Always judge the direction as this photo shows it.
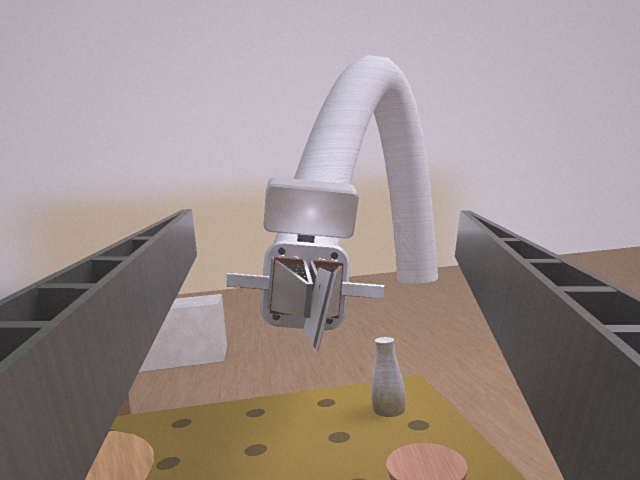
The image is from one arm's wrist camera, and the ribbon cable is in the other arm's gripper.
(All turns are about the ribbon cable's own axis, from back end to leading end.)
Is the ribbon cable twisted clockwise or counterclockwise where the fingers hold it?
clockwise
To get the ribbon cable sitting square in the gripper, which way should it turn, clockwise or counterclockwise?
counterclockwise
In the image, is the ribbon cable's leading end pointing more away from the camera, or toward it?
toward
